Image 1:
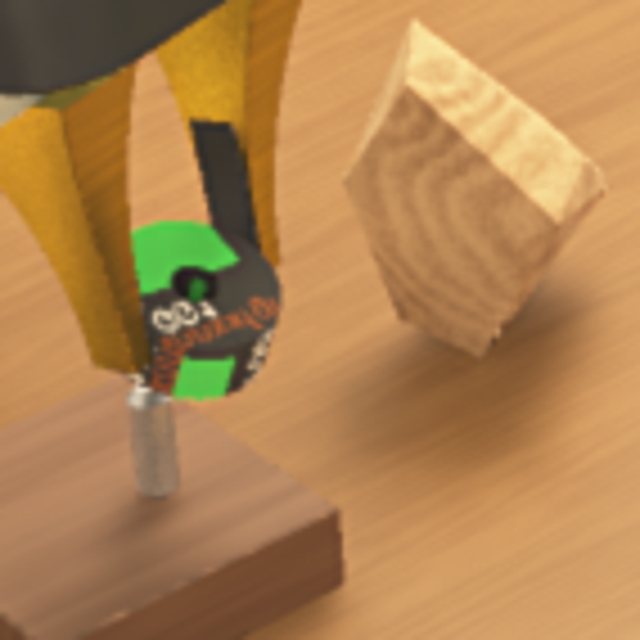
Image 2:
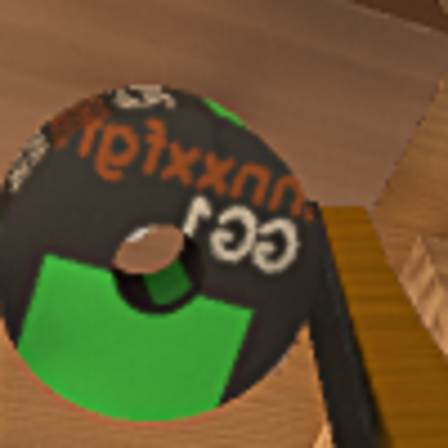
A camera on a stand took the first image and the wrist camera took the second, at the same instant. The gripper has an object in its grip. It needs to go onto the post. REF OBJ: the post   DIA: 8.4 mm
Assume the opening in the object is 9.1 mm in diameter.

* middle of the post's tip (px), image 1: [147, 386]
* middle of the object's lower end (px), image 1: [180, 335]
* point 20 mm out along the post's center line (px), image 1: [137, 291]
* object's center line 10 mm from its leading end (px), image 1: [191, 296]
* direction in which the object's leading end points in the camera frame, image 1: [-0.20, 0.76, 0.61]
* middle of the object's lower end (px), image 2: [142, 233]
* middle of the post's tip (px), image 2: [129, 224]
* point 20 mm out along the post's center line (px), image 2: [145, 337]
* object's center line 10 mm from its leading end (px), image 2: [155, 261]
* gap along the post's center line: 13.3 mm
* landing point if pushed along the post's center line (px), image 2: [131, 163]
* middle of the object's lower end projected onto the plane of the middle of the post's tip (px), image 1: [186, 398]
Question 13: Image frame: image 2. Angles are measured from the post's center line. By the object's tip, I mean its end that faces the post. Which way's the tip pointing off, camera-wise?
Away from the camera.
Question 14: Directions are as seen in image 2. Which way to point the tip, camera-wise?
Toward the camera.
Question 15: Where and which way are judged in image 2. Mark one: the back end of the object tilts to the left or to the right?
right
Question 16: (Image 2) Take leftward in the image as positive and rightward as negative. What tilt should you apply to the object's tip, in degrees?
-4.3°
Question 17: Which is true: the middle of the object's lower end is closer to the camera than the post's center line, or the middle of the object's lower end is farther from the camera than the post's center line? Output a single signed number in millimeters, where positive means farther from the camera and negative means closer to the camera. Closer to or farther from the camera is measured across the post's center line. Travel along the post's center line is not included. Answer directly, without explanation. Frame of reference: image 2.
-8.7
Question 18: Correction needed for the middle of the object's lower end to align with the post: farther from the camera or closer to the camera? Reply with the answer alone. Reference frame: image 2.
farther
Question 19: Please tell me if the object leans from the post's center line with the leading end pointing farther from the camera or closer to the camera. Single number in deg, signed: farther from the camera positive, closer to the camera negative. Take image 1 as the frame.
14.9
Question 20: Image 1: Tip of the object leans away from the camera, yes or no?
Yes
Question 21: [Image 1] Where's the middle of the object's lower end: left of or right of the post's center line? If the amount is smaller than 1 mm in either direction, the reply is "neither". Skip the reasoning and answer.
right
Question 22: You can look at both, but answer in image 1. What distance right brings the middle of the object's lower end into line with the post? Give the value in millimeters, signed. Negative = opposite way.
-6.8
